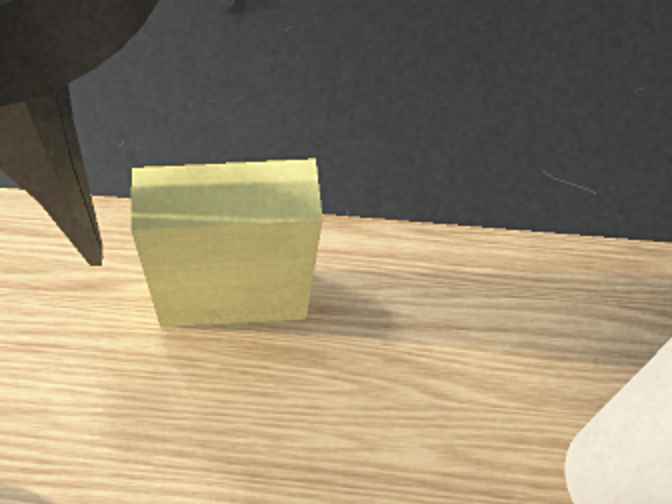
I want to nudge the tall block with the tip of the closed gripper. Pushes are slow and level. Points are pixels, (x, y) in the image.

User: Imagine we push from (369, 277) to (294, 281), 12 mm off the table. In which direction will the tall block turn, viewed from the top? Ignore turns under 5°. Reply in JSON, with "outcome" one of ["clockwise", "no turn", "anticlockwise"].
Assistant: {"outcome": "no turn"}
